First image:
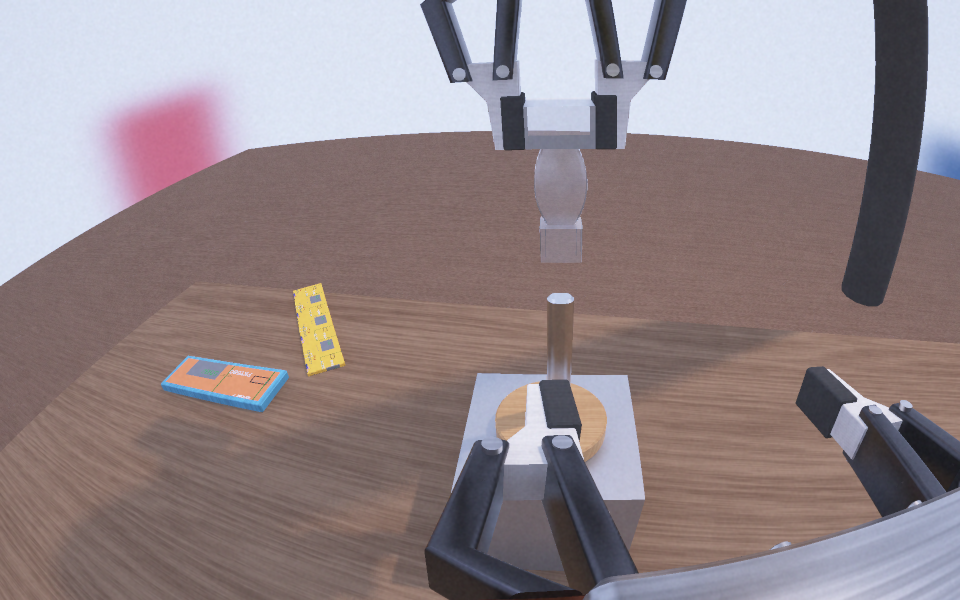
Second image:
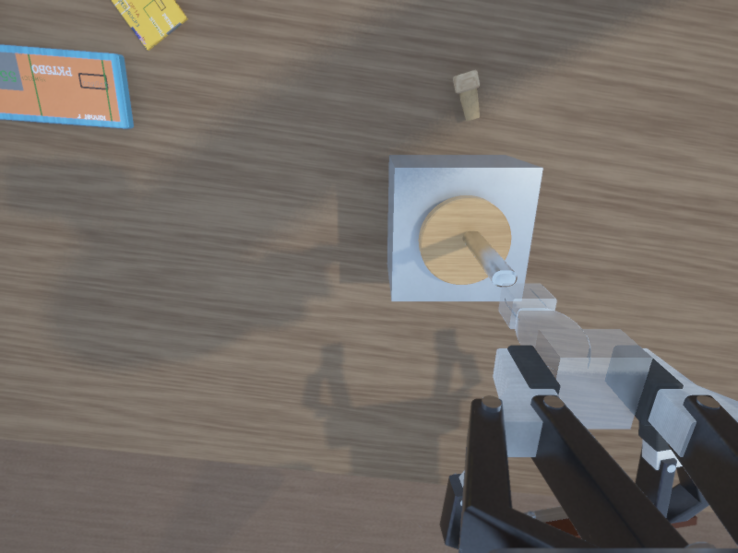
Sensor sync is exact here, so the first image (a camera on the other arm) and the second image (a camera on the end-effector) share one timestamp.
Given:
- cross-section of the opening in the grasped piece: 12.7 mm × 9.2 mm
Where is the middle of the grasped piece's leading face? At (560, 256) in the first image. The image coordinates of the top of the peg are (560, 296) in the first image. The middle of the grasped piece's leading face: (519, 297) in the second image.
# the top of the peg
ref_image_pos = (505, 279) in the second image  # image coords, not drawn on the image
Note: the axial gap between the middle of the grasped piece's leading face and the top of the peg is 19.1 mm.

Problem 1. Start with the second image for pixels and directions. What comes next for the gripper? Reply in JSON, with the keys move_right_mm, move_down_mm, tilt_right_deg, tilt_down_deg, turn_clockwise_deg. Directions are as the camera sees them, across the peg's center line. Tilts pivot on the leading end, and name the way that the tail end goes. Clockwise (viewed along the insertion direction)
{"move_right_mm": 0.0, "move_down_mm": 0.0, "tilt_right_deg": 0, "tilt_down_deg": 0, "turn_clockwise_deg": 0}

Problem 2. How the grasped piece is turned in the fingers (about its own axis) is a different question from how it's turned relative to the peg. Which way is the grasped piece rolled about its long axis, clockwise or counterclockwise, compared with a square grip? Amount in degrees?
0 degrees
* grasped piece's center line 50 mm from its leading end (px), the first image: (559, 134)
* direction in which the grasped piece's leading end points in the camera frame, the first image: [0.07, 0.86, 0.51]
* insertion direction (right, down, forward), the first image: [0.07, 0.86, 0.51]
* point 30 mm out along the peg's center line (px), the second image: (529, 309)
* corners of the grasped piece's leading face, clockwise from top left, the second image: (501, 283), (542, 283), (537, 311), (497, 311)
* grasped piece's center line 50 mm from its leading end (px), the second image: (575, 368)
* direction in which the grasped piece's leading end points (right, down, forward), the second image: [0.00, -0.38, 0.92]
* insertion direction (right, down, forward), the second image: [0.00, -0.38, 0.92]
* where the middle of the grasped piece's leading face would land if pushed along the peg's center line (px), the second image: (505, 279)
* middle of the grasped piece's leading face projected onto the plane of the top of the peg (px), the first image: (560, 296)
